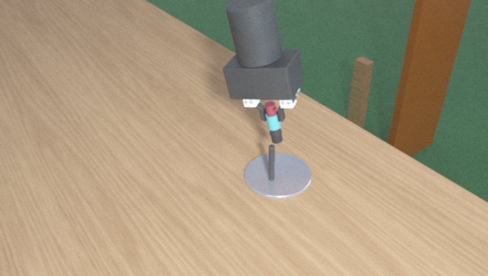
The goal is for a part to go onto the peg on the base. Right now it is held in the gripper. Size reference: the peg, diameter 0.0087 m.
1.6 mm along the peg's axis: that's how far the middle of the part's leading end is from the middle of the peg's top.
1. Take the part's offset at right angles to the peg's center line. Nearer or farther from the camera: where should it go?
nearer
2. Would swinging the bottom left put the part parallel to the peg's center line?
Yes
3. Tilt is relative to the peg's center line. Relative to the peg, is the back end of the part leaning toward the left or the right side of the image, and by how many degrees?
Toward the left side, 10.3 degrees
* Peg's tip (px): (271, 145)
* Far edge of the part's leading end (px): (277, 137)
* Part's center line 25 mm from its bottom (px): (274, 126)
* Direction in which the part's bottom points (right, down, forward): [0.21, 0.82, 0.53]
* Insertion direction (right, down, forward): [0.03, 0.80, 0.59]
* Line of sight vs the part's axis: 56.5°
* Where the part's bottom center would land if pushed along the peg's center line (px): (277, 141)
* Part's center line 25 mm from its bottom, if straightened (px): (277, 126)
